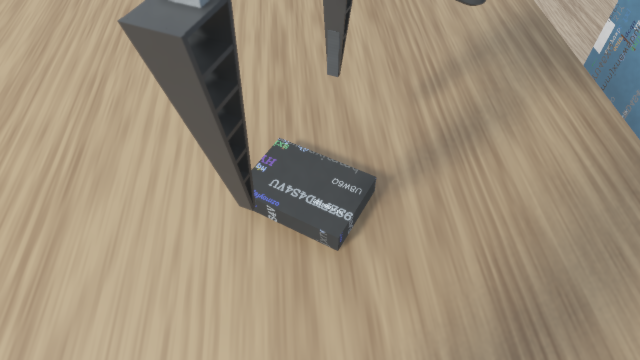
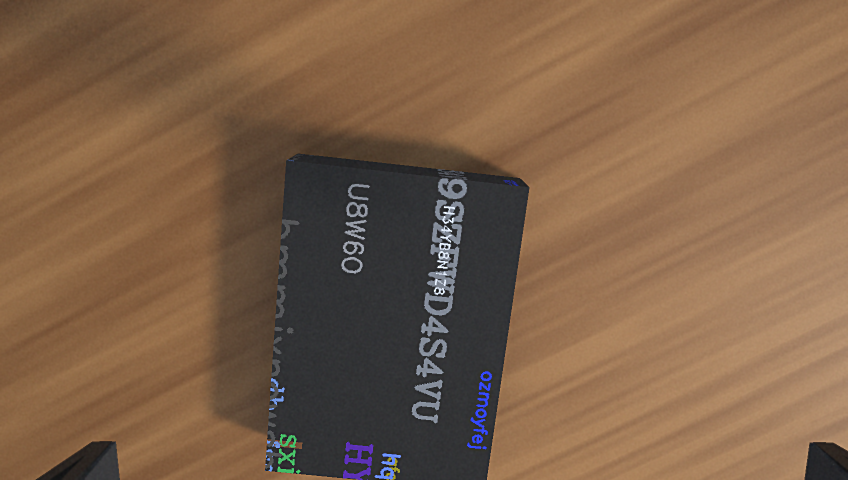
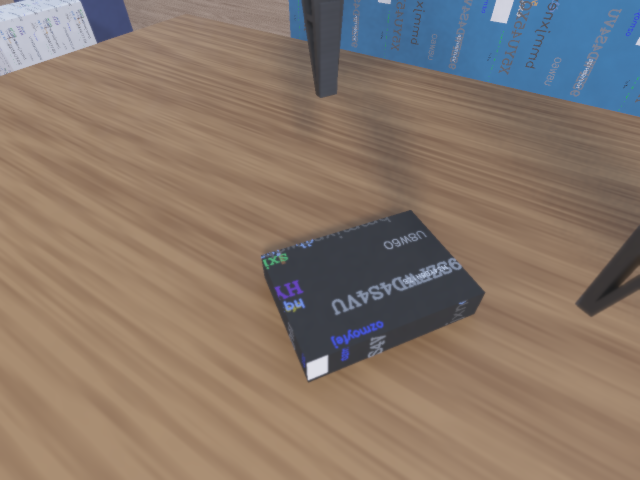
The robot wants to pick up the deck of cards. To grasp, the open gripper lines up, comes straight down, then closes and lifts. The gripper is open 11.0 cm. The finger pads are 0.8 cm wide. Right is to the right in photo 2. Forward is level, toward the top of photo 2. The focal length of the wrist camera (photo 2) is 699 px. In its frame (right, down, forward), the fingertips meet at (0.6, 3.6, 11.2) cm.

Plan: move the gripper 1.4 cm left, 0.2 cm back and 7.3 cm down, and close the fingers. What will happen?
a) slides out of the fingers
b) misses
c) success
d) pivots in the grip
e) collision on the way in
c
